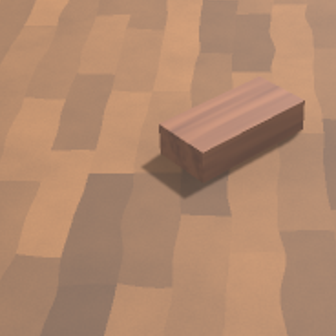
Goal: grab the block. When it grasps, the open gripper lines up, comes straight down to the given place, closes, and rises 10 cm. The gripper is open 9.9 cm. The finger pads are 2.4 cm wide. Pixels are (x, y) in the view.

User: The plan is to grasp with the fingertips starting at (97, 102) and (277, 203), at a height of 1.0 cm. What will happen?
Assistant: It's held firmly, and lifts cleanly.
